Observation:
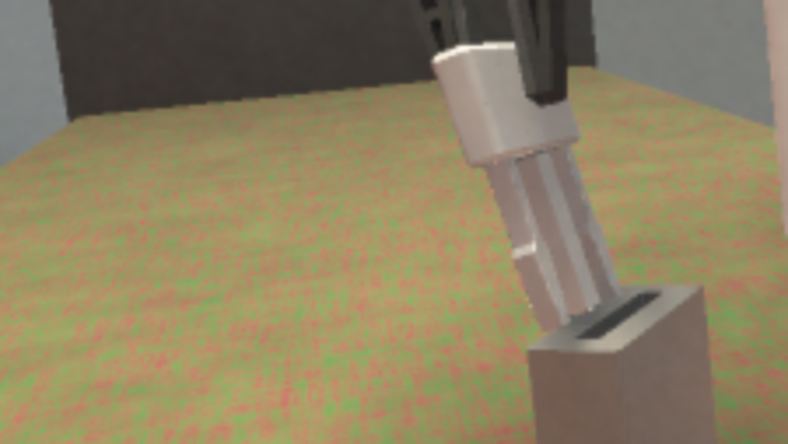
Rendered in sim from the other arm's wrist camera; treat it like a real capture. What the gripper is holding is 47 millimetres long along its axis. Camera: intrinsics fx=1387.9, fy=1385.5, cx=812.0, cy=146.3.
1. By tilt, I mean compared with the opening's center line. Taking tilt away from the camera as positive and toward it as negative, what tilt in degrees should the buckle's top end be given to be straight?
-10°
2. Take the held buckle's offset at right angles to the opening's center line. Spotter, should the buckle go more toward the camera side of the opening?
No
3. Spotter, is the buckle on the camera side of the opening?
Yes
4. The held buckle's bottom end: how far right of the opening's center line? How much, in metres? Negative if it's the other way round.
-0.006
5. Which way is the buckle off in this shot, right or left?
It's off to the left.
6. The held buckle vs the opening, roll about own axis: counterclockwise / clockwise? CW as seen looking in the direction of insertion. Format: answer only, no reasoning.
counterclockwise
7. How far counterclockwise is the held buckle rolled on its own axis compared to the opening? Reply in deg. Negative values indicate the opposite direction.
4
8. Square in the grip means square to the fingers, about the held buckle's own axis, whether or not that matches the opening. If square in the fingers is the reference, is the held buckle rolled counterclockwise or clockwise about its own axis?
clockwise
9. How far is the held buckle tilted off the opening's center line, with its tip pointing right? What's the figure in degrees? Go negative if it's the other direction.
13
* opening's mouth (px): [621, 314]
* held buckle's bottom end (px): [583, 312]
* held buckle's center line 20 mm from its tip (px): [545, 201]
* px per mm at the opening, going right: 5.6
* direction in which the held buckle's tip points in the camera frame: [0.32, 0.95, 0.01]
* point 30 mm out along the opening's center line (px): [605, 150]
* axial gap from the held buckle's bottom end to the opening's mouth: 0.004 m
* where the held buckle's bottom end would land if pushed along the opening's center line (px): [586, 337]
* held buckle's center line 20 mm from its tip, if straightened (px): [572, 197]
